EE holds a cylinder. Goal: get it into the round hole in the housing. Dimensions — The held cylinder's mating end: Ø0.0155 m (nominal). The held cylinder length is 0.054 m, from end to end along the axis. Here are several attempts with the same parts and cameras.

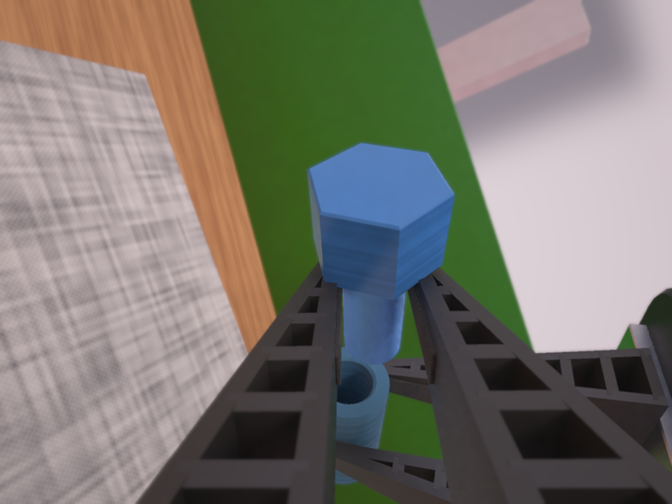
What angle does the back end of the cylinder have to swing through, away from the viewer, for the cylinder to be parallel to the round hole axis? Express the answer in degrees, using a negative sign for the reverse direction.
4.9
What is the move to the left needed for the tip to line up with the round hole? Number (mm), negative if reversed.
5.7
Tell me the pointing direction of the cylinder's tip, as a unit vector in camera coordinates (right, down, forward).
[0.03, 0.72, 0.69]

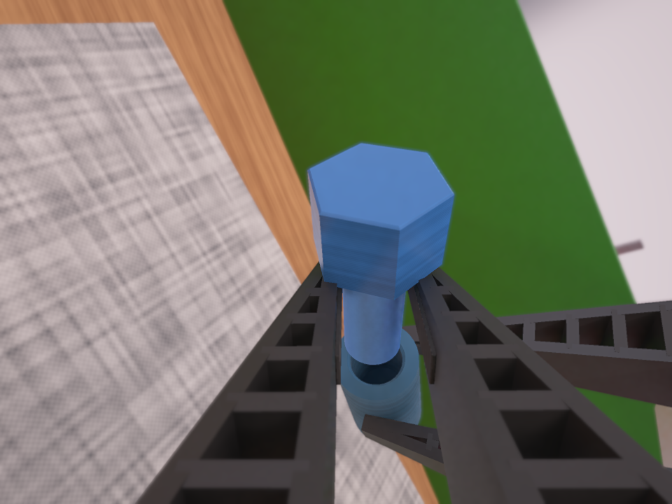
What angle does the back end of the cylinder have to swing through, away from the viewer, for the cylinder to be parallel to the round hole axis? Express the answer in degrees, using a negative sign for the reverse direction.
-6.5
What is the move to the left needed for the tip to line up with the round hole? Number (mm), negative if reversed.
0.0
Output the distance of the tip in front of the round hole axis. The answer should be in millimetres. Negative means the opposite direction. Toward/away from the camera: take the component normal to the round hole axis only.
0.0
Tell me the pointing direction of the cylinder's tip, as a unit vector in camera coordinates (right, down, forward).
[0.03, 0.72, 0.69]

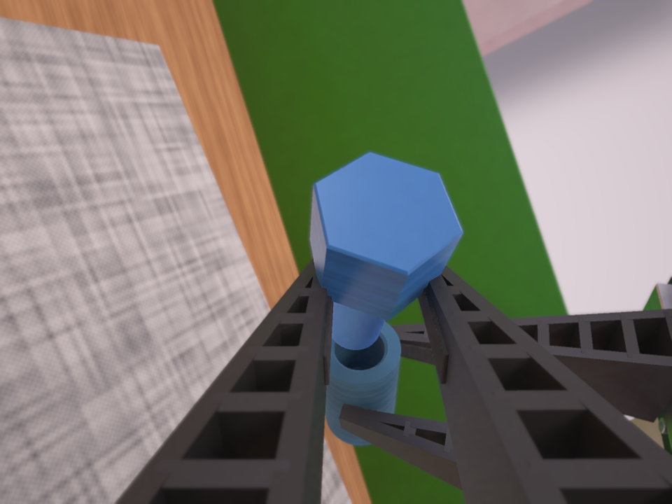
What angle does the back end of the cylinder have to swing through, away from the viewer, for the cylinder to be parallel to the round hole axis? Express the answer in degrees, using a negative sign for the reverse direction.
12.8
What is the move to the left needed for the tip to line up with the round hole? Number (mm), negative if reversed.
-1.5
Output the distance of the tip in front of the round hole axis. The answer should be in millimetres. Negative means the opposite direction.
0.6
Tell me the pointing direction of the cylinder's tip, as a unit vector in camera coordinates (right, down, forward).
[-0.08, 0.55, 0.83]

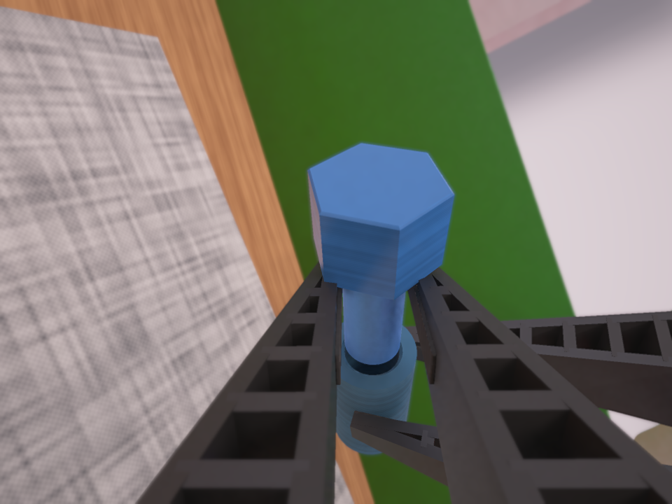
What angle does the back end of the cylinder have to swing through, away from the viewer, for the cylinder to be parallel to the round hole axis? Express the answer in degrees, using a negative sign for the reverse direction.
0.0
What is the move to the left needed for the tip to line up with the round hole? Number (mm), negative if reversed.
0.0
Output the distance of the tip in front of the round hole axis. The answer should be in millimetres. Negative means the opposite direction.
0.0
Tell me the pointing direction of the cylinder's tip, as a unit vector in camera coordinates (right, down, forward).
[0.03, 0.72, 0.69]

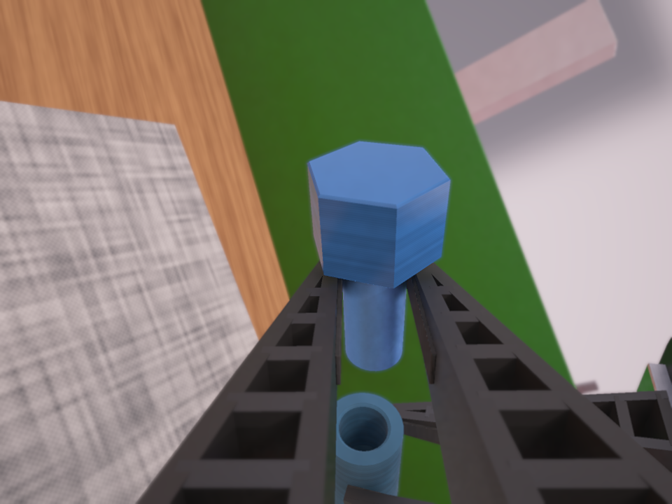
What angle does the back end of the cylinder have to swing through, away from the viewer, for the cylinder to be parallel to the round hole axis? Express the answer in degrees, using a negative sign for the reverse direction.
0.3
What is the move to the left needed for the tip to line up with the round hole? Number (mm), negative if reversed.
2.7
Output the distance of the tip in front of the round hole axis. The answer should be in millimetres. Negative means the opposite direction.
-1.5
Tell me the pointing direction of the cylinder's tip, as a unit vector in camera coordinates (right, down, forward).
[0.04, 0.80, 0.60]

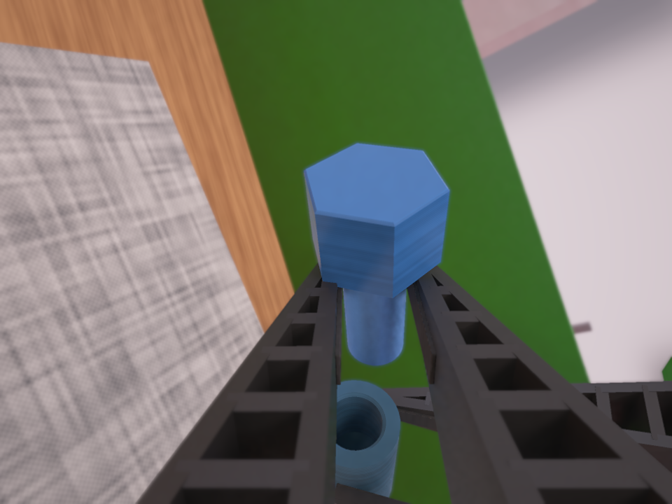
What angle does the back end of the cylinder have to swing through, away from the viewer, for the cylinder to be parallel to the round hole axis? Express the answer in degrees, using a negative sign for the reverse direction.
-1.0
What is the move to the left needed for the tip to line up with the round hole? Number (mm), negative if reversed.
5.3
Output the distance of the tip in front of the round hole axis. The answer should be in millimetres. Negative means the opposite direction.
-15.6
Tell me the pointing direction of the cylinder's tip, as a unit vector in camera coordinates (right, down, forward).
[0.07, 0.73, 0.68]
